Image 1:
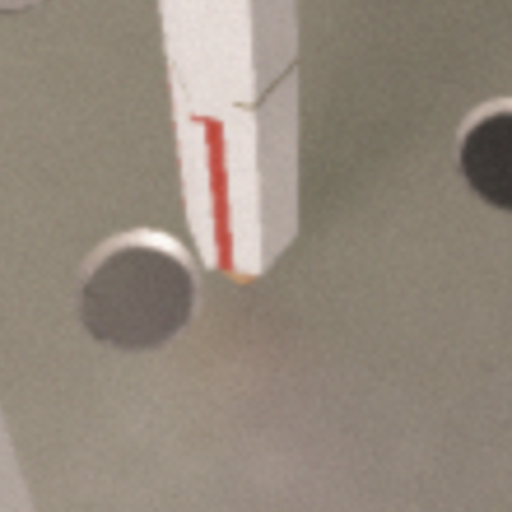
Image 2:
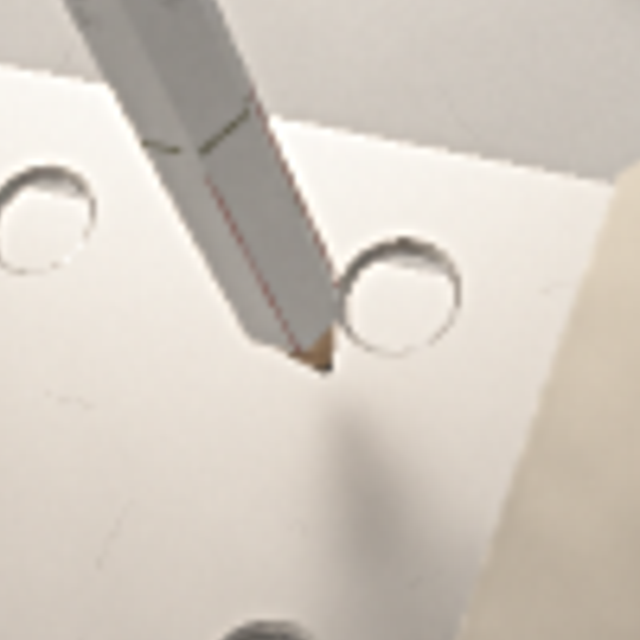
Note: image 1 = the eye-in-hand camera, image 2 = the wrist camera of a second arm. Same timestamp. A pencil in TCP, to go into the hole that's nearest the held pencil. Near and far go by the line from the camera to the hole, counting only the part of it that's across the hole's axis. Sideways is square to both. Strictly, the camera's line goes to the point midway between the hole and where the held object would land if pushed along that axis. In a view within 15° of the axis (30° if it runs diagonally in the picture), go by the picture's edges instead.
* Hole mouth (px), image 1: [138, 291]
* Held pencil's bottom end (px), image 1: [245, 281]
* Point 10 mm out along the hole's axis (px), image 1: [130, 245]
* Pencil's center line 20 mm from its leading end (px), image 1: [239, 185]
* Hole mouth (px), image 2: [397, 295]
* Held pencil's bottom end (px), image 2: [326, 370]
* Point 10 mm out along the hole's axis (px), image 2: [374, 239]
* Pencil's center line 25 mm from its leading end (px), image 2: [251, 224]
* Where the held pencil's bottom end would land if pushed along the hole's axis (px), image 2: [330, 378]
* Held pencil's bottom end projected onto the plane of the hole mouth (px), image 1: [245, 289]
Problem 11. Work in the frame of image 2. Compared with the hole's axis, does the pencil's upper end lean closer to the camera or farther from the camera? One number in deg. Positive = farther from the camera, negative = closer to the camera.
0
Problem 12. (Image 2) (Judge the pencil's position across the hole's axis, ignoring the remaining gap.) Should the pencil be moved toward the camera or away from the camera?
away from the camera
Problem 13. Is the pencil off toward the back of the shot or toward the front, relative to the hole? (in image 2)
Toward the front
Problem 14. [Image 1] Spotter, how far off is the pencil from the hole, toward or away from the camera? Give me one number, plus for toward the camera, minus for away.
+1.0 mm
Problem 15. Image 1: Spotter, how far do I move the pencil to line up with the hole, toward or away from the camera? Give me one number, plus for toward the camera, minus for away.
-1.0 mm
